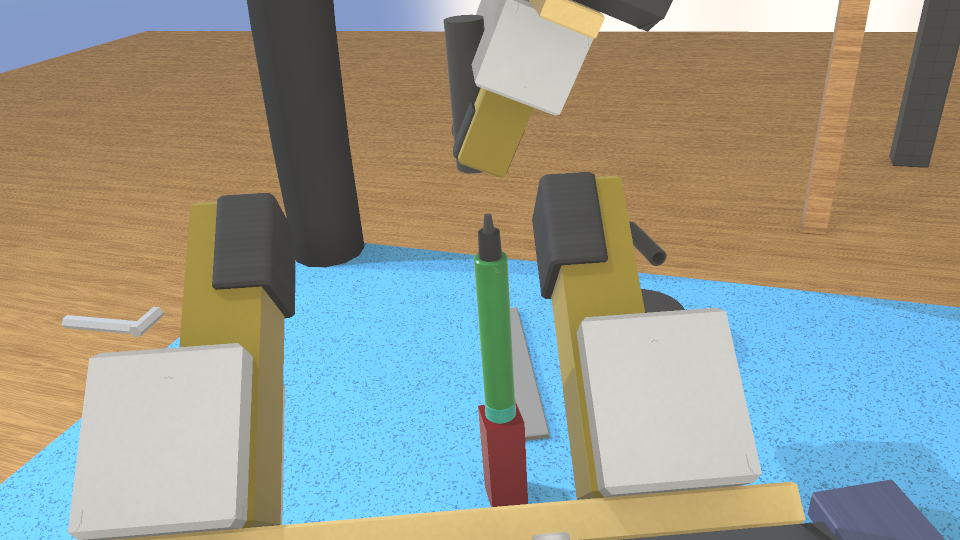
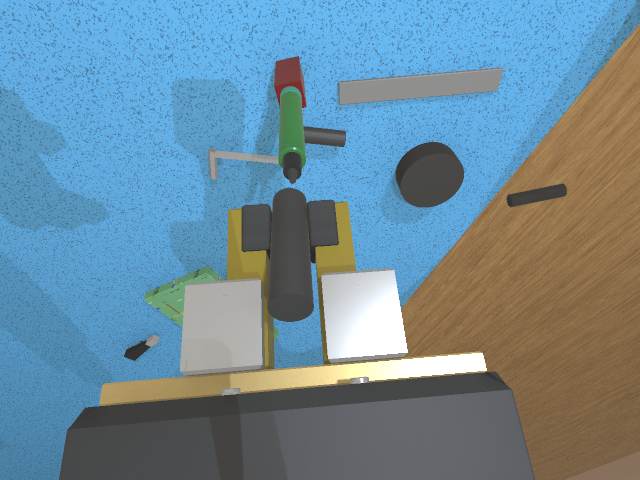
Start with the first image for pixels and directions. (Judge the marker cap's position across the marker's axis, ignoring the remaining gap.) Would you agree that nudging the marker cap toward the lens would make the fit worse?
Yes

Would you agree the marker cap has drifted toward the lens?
Yes

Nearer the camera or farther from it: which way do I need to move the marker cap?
Farther from it.

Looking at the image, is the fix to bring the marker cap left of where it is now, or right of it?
The fix is to bring it right.

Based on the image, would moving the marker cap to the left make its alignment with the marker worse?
Yes
